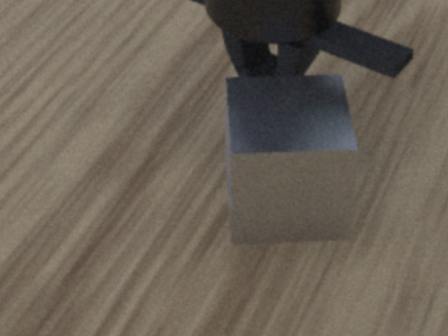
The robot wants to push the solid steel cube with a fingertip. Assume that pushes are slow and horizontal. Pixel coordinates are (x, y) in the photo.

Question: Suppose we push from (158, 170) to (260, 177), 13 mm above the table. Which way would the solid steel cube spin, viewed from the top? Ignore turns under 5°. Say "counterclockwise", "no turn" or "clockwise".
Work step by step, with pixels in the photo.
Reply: In the photo, it goes mostly right.
The center of mass is at (287, 158). Projected to the push's height, it's at (286, 179).
The push's line passes through the center of mass.
Pushing right, through the center of mass, slides it with almost no turn.
Answer: no turn
